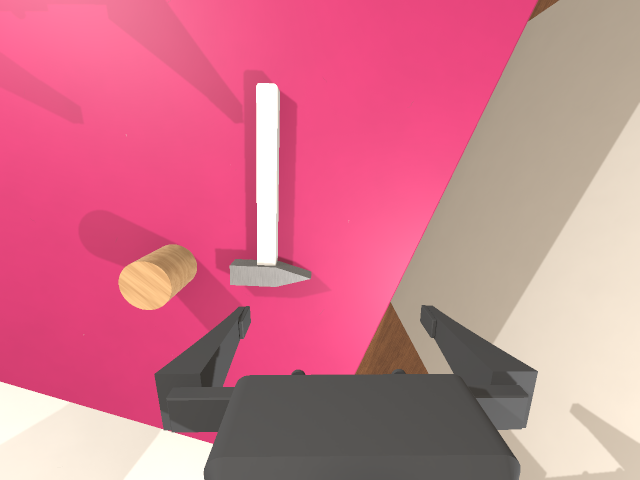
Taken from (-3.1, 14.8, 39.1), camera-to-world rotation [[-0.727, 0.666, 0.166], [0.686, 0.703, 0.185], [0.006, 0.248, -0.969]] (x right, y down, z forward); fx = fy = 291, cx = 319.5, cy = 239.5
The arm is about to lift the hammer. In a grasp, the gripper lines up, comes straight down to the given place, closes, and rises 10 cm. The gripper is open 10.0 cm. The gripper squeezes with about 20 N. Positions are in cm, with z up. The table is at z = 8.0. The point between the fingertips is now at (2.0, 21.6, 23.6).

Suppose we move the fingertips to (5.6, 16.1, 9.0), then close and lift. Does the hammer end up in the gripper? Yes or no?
Yes
